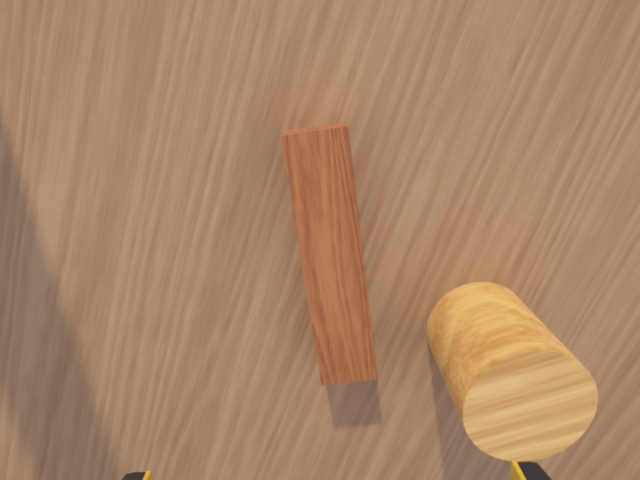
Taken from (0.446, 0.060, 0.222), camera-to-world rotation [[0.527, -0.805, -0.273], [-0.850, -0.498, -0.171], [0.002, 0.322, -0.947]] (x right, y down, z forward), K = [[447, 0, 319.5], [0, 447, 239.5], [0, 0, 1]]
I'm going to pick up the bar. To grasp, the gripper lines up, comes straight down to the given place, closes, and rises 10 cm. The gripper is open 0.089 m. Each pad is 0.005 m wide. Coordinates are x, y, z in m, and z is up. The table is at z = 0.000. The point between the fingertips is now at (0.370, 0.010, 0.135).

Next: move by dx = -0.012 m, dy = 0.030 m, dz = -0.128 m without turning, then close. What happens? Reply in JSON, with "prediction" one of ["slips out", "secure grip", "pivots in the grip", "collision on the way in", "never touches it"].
{"prediction": "collision on the way in"}
